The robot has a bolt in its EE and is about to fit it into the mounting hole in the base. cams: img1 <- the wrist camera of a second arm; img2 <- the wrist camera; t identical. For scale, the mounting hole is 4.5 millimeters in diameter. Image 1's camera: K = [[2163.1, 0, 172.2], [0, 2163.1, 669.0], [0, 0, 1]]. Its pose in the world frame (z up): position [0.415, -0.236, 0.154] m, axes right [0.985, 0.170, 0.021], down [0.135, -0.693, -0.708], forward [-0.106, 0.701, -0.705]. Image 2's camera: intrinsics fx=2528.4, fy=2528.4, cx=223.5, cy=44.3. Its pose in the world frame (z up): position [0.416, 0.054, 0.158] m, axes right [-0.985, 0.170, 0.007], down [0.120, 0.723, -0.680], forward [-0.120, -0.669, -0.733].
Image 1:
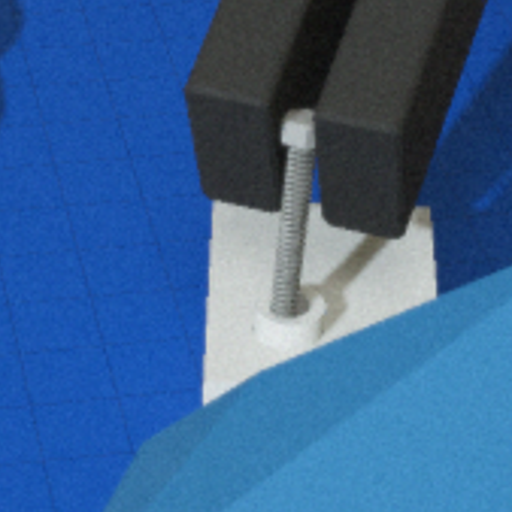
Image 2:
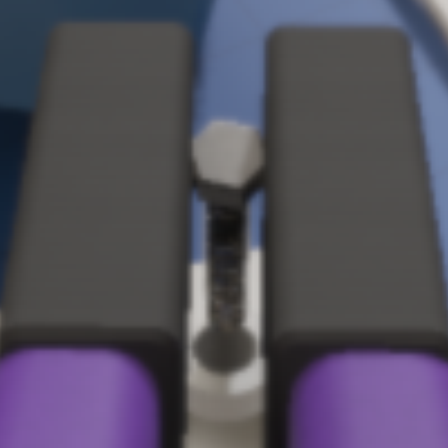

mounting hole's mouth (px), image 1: (290, 304)
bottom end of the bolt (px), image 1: (282, 314)
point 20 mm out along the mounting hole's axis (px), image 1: (302, 139)
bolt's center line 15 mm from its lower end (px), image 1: (299, 180)
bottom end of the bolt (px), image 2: (226, 314)
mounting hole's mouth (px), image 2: (224, 347)
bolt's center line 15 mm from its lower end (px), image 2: (227, 207)
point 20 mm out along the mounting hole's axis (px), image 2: (227, 154)
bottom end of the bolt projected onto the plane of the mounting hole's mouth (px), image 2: (226, 317)
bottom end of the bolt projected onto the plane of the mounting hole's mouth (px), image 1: (282, 317)
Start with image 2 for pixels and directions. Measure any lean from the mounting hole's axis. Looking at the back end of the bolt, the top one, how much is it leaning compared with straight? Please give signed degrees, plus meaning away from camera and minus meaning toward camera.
-10°
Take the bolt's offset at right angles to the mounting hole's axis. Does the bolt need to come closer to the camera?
Yes.
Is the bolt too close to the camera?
No.
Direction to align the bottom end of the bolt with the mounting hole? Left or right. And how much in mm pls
0.1 mm left
